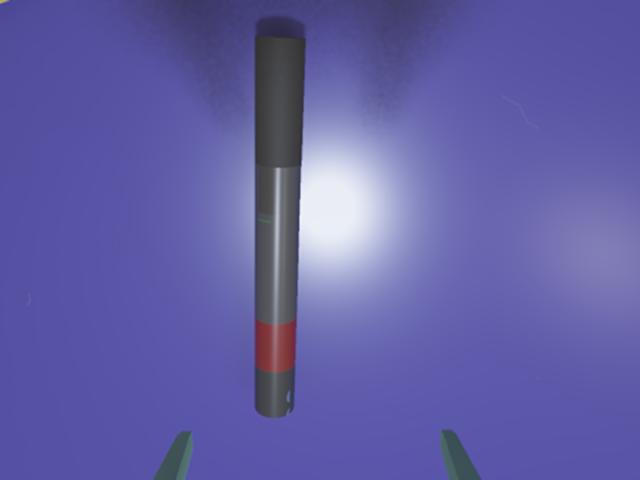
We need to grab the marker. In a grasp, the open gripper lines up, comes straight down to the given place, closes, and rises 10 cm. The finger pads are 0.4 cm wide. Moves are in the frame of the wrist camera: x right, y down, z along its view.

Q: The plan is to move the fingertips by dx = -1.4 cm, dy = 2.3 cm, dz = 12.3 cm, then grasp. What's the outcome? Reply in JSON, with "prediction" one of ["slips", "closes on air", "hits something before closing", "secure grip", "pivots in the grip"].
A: {"prediction": "secure grip"}
